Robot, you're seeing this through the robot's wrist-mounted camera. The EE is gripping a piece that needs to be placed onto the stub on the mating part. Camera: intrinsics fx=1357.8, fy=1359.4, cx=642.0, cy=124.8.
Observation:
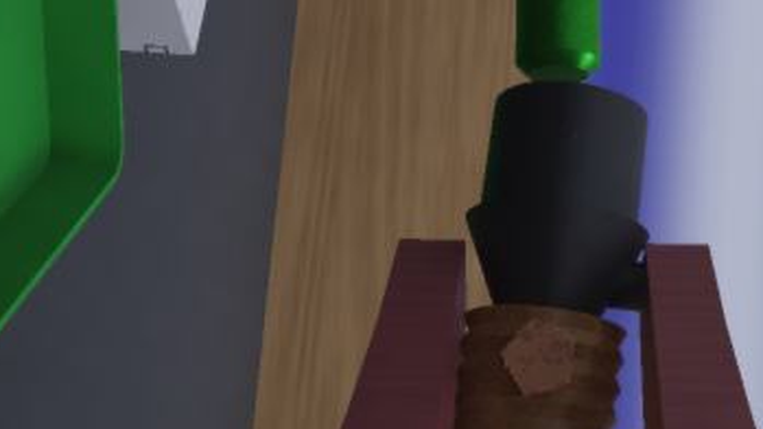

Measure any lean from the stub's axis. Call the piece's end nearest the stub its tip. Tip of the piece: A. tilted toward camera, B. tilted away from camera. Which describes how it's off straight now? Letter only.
B
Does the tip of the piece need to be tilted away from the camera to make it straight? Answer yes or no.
no
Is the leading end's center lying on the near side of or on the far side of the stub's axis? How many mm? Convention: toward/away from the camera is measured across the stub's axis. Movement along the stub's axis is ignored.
2.8 mm to the far side
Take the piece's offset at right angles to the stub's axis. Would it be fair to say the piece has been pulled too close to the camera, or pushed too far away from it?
pushed
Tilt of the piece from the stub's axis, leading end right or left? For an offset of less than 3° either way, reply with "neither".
Right
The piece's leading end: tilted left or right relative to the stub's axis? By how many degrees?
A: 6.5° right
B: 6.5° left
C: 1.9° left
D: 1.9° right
A
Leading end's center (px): [572, 110]
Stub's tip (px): [557, 75]
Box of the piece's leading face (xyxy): [495, 79, 648, 138]
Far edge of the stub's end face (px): [558, 85]
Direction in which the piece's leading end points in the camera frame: [0.10, -0.93, 0.36]
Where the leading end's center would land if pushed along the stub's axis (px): [572, 84]
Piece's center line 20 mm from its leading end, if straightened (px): [571, 285]
